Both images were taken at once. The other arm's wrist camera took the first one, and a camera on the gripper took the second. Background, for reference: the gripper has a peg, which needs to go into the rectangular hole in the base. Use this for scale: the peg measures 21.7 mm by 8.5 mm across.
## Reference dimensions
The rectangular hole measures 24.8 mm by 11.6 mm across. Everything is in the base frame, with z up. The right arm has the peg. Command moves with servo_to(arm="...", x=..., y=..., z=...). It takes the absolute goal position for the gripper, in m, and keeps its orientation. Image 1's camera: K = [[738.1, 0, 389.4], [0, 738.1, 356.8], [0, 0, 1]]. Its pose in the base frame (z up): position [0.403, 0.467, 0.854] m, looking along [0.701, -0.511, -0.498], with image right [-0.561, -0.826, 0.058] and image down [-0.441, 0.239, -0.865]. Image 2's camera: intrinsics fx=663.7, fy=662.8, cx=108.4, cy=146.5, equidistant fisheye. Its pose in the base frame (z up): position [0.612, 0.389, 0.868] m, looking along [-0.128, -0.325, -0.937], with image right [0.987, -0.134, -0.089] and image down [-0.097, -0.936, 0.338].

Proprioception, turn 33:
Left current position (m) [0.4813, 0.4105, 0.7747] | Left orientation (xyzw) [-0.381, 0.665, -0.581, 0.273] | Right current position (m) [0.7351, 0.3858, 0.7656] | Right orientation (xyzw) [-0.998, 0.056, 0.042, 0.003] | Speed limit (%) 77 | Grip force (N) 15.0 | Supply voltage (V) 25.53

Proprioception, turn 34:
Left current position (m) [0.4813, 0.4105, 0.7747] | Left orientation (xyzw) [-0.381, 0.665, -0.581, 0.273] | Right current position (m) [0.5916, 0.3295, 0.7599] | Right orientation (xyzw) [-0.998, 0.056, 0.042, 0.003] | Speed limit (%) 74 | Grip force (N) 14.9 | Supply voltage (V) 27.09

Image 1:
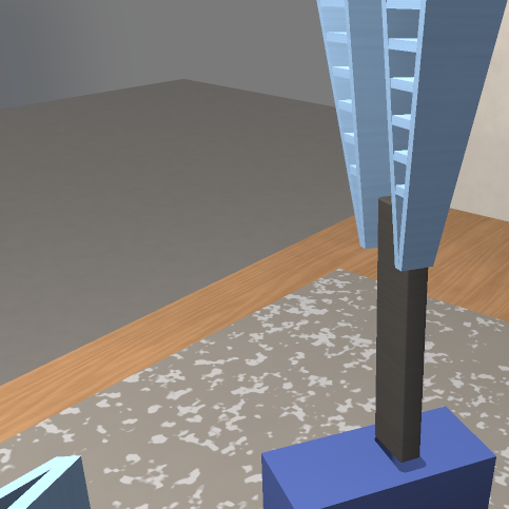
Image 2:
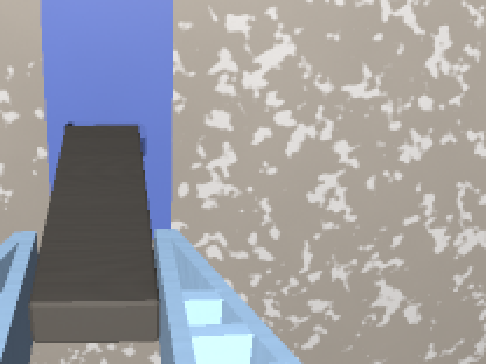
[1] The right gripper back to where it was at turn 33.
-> servo_to(arm="right", x=0.7351, y=0.3858, z=0.7656)
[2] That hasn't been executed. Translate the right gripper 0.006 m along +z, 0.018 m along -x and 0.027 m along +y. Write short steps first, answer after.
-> Now at [0.5916, 0.3295, 0.7599]
Move by [-0.0180, 0.0270, 0.0060]
x: 0.5916 - 0.0180 = 0.5736
y: 0.3295 + 0.0270 = 0.3565
z: 0.7599 + 0.0060 = 0.7659
Final answer: servo_to(arm="right", x=0.5736, y=0.3565, z=0.7659)
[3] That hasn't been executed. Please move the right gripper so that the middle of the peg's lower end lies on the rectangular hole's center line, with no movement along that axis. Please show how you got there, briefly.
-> Now at [0.5916, 0.3295, 0.7599]
Move by [0.0003, -0.0018, 0.0000]
x: 0.5916 + 0.0003 = 0.5919
y: 0.3295 - 0.0018 = 0.3277
z: 0.7599 + 0.0000 = 0.7599
Final answer: servo_to(arm="right", x=0.5919, y=0.3277, z=0.7599)
